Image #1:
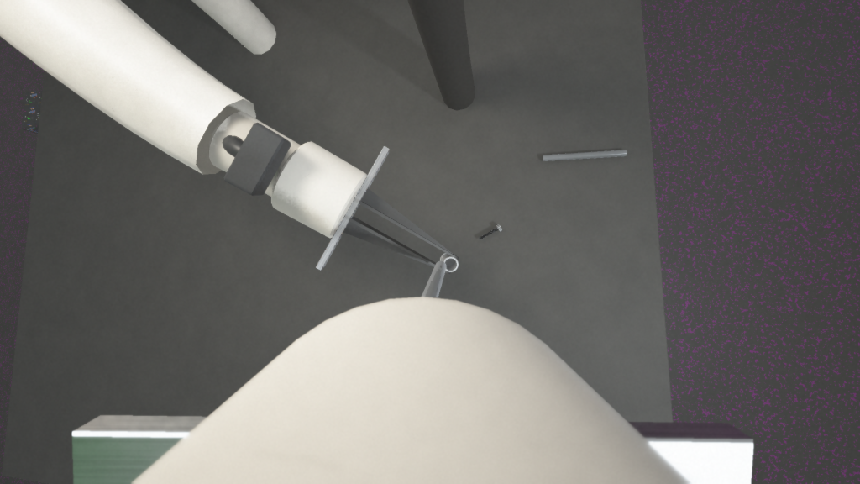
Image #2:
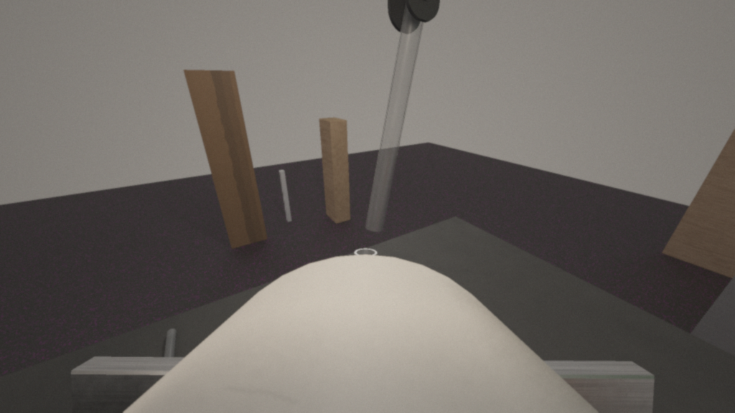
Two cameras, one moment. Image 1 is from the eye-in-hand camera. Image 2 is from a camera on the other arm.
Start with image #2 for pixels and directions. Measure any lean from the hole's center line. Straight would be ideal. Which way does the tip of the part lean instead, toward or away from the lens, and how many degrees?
Away from the lens, 3.8°
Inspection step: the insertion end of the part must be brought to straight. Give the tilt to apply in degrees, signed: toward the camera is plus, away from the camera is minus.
3.8°
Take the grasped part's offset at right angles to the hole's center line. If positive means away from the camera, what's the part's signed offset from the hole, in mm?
-9.7 mm
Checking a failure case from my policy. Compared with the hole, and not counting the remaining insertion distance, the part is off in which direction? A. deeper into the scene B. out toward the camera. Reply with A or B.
B
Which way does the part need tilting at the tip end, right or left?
Right
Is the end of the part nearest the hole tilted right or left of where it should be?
left
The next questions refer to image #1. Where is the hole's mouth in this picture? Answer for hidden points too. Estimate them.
(450, 264)
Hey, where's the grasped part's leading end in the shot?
(440, 266)
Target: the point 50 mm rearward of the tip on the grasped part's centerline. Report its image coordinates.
(435, 282)
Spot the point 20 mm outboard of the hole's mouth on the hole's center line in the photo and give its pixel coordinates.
(452, 267)
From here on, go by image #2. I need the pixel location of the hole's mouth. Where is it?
(365, 252)
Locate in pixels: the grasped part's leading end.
(373, 228)
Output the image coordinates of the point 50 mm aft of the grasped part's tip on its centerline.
(389, 145)
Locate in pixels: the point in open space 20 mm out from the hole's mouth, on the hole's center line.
(366, 222)
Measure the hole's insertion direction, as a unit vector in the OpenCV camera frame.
[-0.01, 0.98, 0.18]
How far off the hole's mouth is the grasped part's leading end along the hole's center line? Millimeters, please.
18.9 mm
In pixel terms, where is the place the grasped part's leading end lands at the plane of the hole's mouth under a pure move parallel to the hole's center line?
(373, 258)
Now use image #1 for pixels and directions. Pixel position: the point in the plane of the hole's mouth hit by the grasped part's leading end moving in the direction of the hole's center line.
(439, 263)
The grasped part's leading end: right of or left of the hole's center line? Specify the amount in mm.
Left, 10.9 mm
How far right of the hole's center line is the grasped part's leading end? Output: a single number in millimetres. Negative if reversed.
-10.9
